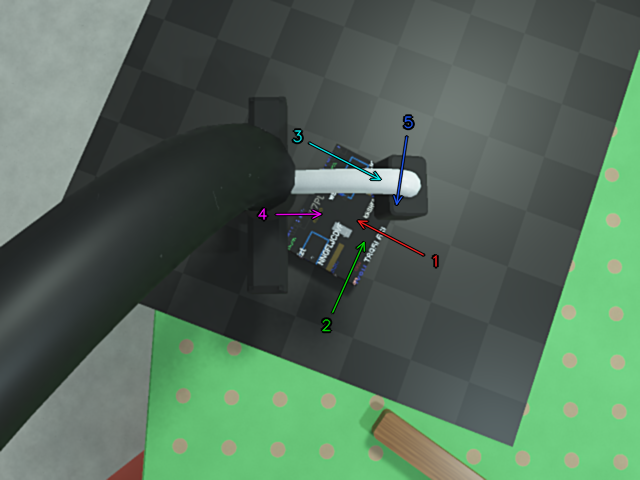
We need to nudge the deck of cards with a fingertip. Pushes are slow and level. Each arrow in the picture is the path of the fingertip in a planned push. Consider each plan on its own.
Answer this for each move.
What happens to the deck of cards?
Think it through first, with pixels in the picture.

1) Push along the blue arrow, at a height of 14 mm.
Center of mass: [345, 215]
Path: [406, 136] to [396, 204]
Looking along the push, its line passes 39 mm left of the center of mass.
Pushing on the left turns it clockwise.
Answer: It slides, and turns clockwise by about 25° (seen from above).

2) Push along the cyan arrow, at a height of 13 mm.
Center of mass: [345, 215]
Path: [309, 143] to [380, 179]
Looking along the push, its line passes 39 mm left of the center of mass.
Pushing on the left turns it clockwise.
Answer: It slides, and turns clockwise by about 40° (seen from above).
